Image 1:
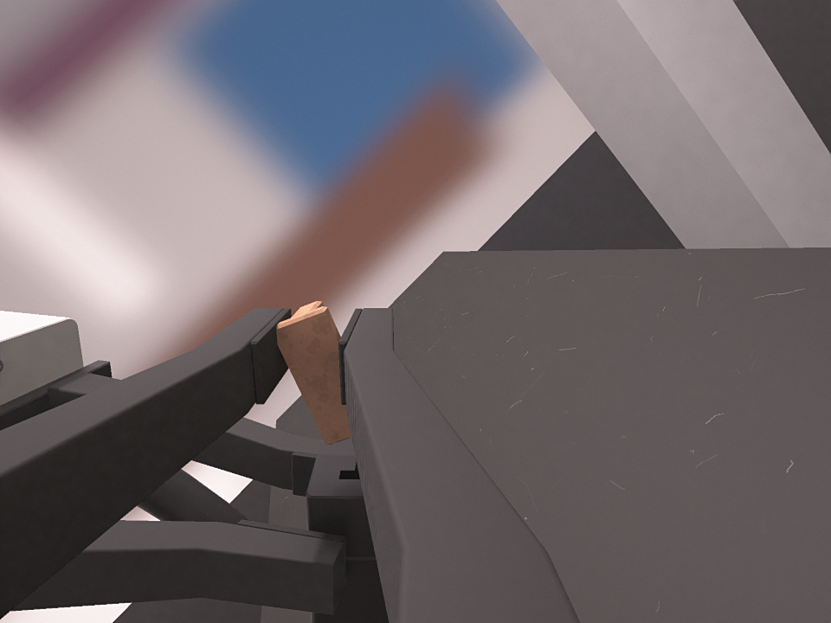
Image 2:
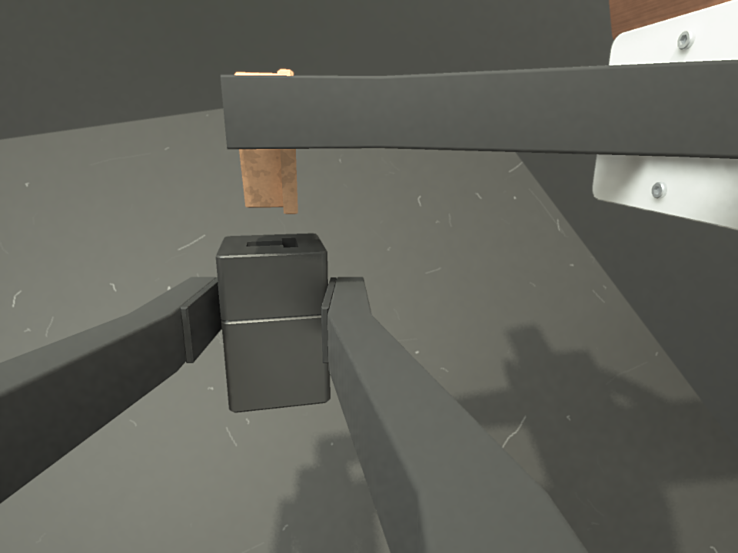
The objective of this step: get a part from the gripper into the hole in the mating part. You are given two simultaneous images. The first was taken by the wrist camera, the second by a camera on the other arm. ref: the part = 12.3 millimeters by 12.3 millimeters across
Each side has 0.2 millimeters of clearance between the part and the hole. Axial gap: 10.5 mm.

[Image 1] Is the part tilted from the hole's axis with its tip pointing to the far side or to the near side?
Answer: near side
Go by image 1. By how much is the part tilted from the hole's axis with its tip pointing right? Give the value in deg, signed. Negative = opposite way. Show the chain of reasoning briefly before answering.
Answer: Tip at [356, 425]
20 mm back along its center line: [321, 349]
If it were straight, that would be at [355, 344]
The difference has a component of 34.3 px left
At about 4.52 px/mm, that's 34.3 / 4.52 = 7.6 mm
Its rear end leans asin(7.6 / 20) = 22° that way, so its tip points right
Answer: 22
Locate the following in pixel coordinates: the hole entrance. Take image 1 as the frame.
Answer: [368, 464]
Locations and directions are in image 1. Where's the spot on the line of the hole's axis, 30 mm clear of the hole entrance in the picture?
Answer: [367, 346]
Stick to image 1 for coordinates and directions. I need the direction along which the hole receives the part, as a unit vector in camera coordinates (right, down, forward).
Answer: [-0.02, 0.96, 0.27]
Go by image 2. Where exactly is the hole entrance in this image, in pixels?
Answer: [272, 243]
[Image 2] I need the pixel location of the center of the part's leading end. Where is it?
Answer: [272, 203]
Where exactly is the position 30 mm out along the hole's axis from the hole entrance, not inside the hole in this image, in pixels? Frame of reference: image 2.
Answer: [265, 120]
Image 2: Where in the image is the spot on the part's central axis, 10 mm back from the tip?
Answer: [269, 165]
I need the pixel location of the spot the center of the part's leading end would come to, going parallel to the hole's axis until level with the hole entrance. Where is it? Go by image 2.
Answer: [274, 245]
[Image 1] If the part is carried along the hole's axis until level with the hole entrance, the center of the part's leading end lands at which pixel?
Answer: [356, 465]
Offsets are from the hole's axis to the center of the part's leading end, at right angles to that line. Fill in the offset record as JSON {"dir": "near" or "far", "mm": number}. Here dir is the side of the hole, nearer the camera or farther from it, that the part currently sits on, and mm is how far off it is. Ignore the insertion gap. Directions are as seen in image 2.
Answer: {"dir": "near", "mm": 2.7}
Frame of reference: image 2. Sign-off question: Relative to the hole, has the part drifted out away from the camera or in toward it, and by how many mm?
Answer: In toward the camera, 2.7 mm
